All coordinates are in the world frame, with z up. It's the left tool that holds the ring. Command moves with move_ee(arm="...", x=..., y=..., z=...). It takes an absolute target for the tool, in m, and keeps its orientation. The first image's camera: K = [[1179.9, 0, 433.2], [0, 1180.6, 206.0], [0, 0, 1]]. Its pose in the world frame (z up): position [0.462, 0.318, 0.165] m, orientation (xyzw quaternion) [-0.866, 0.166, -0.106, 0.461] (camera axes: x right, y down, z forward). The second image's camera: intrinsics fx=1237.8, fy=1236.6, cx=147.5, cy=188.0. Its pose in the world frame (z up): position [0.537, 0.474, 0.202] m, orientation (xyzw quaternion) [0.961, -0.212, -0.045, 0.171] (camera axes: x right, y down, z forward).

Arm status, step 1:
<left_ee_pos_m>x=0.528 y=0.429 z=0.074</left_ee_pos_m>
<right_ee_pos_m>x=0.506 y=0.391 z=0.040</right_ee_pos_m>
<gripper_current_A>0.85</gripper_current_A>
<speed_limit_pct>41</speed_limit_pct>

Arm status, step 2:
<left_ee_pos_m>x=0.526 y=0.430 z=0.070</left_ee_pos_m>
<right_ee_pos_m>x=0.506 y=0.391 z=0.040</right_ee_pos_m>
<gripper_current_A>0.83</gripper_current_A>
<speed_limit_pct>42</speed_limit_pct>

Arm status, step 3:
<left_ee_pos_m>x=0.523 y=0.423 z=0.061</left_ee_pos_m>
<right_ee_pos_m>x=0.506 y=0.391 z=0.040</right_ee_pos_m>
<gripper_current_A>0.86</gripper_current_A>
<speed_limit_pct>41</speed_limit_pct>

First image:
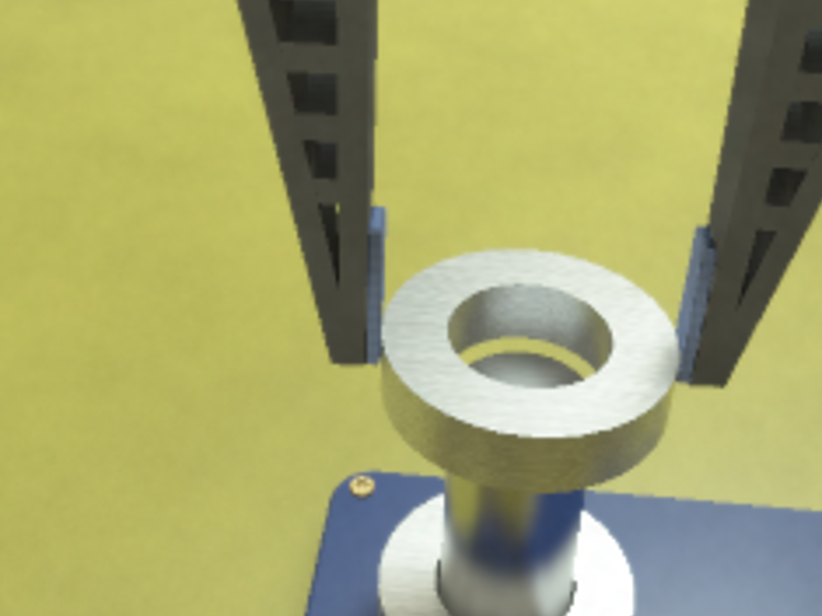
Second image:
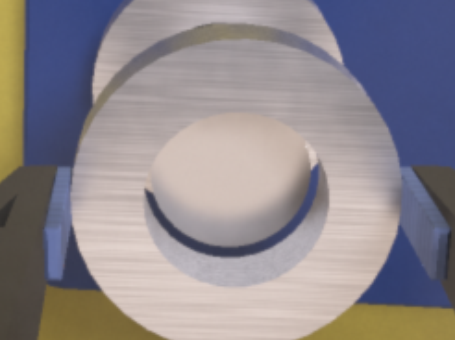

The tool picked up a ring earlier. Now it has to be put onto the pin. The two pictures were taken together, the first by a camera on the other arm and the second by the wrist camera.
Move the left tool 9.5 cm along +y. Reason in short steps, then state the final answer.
Now at x=0.523 y=0.423 z=0.061
Move by x=0.000 y=0.095 z=0.000
x: 0.523 + 0.000 = 0.523
y: 0.423 + 0.095 = 0.518
z: 0.061 + 0.000 = 0.061
So: move_ee(arm="left", x=0.523, y=0.518, z=0.061)
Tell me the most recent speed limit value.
41%
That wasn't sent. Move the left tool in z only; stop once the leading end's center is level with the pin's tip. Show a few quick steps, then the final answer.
Now at x=0.523 y=0.423 z=0.061
Move by x=0.000 y=0.000 z=-0.002
x: 0.523 + 0.000 = 0.523
y: 0.423 + 0.000 = 0.423
z: 0.061 - 0.002 = 0.059
So: move_ee(arm="left", x=0.523, y=0.423, z=0.059)
